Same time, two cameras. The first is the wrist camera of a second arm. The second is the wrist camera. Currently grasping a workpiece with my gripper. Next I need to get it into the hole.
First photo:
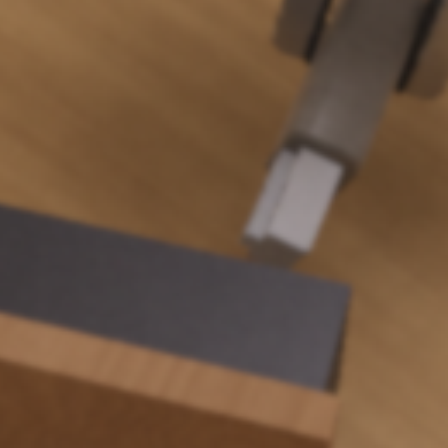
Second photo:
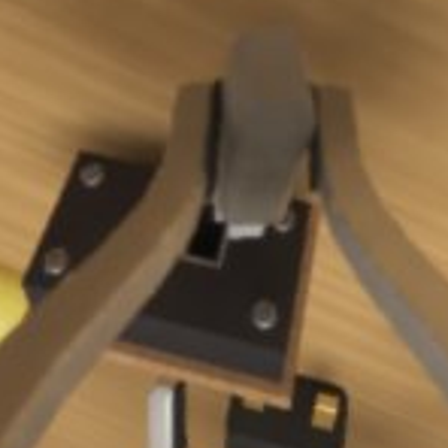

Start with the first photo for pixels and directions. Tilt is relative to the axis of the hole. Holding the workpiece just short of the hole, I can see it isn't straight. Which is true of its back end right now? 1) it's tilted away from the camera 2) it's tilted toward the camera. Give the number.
2

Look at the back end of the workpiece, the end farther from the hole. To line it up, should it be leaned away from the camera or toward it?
Away

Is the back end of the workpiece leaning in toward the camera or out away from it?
toward

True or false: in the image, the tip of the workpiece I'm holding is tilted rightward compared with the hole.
False

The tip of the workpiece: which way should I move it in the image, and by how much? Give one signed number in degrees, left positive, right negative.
-5°

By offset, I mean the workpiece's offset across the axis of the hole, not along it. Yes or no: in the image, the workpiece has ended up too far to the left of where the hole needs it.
No
